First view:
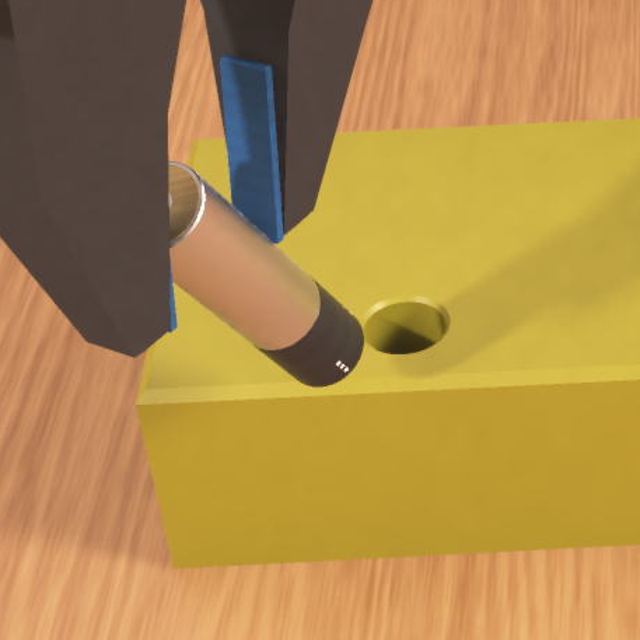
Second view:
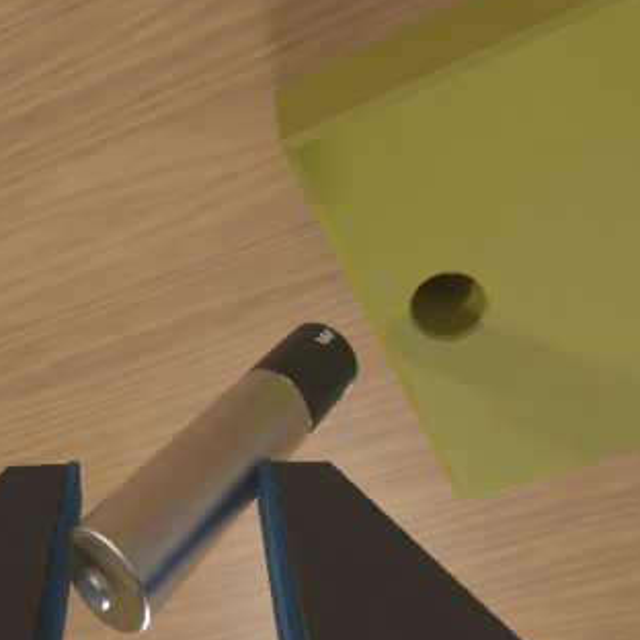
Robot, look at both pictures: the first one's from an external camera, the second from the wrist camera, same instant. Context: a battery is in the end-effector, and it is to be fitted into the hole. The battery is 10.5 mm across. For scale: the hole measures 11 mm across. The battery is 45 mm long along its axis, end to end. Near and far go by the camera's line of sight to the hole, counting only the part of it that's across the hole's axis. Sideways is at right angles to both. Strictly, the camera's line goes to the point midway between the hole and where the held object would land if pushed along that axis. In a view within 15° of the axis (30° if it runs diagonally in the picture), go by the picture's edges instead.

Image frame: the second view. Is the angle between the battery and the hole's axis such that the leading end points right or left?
Right

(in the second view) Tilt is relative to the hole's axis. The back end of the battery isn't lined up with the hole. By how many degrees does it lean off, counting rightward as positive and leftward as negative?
-29°

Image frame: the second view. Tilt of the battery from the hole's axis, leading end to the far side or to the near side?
Far side

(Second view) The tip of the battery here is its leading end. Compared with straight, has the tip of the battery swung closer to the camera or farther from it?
farther
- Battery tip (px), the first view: [325, 347]
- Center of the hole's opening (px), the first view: [404, 324]
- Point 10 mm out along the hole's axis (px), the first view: [397, 265]
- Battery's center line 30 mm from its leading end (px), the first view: [217, 255]
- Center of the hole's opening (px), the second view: [449, 306]
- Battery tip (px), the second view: [323, 356]
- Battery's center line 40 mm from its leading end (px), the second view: [130, 553]
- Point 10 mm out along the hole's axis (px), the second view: [468, 345]
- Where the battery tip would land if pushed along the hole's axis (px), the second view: [315, 309]
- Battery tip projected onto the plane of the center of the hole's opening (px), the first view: [336, 420]

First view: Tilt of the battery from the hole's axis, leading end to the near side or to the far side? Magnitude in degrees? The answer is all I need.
Far side, 26 degrees

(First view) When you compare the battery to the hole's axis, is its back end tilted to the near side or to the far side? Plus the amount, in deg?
Near side, 26 degrees
